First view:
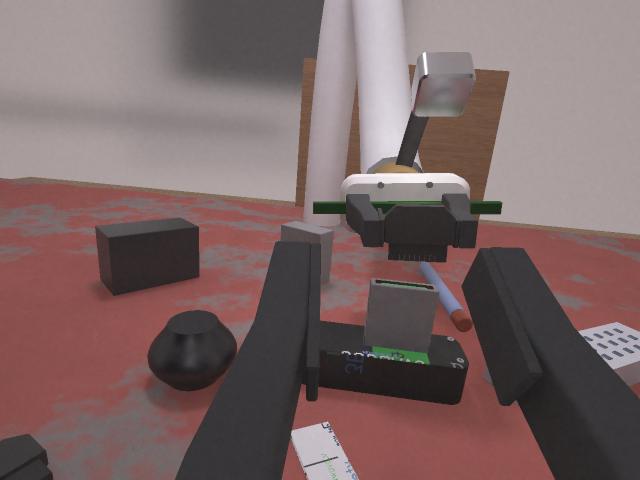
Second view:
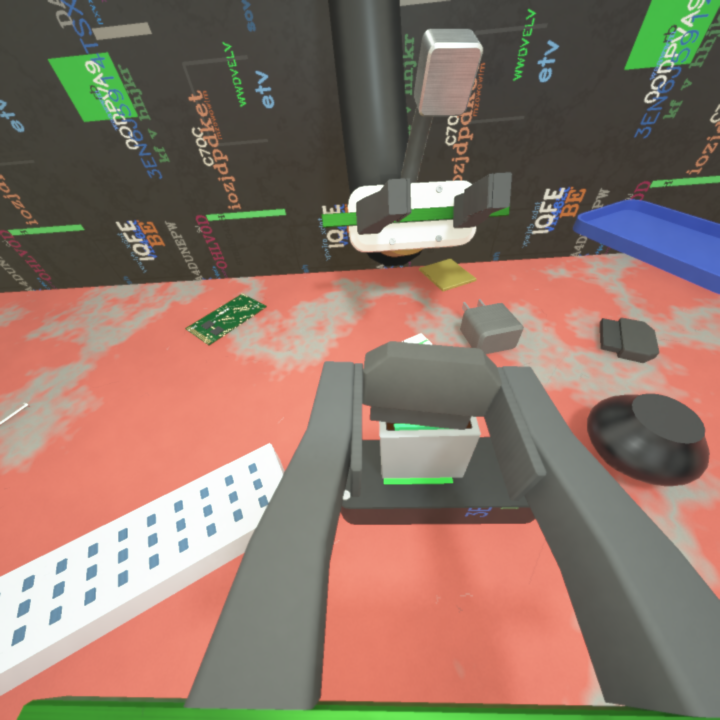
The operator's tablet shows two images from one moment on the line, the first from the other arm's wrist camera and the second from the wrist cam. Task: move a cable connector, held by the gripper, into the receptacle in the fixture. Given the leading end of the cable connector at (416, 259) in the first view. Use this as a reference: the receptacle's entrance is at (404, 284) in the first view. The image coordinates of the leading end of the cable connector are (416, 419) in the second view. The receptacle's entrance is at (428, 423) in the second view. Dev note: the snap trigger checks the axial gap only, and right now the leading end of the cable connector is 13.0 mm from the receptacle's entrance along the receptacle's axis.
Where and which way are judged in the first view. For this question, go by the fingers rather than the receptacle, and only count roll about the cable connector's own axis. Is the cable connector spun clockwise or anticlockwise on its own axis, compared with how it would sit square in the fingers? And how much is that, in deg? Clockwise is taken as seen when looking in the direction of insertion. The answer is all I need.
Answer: Clockwise, 5°
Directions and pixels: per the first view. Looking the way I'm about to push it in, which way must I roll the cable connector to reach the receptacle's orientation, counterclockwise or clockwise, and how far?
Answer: Counterclockwise, 5°.
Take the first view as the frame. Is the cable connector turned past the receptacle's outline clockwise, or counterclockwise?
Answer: clockwise
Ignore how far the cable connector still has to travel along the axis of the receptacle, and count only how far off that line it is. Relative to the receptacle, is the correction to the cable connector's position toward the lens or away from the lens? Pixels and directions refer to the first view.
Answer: Toward the lens
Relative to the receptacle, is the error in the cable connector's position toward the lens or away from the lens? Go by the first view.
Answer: Away from the lens
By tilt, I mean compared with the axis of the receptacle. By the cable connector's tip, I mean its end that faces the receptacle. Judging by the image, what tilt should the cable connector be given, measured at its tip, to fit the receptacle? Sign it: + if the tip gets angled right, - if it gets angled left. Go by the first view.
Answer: -5°
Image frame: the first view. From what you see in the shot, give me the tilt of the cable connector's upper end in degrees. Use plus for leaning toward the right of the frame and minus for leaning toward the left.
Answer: -5°
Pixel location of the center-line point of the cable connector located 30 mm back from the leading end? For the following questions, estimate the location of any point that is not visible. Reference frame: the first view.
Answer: (419, 207)
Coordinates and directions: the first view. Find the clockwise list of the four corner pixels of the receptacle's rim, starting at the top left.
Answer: (375, 279), (432, 285), (434, 289), (375, 283)
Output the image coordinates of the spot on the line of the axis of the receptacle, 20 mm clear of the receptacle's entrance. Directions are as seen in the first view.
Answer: (409, 250)
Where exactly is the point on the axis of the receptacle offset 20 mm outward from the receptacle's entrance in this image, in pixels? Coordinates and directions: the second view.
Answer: (433, 391)
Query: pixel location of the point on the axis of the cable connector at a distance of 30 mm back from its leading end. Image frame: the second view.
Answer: (434, 355)
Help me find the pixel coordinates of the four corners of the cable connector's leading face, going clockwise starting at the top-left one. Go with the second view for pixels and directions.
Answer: (370, 408), (463, 418), (465, 430), (369, 420)
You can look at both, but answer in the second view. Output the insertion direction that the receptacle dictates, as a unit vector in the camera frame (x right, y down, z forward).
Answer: [0.07, 0.68, 0.73]
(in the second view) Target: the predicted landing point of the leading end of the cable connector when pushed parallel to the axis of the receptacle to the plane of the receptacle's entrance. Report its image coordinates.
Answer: (414, 439)
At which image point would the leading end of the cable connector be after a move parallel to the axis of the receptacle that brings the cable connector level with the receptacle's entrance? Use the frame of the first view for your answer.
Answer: (413, 281)
